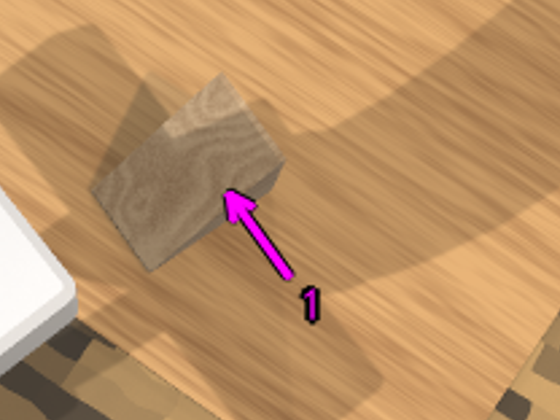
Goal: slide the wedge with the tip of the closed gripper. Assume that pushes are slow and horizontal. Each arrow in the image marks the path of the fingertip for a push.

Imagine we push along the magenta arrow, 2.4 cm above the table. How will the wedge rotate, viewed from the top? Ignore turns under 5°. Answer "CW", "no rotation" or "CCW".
no rotation
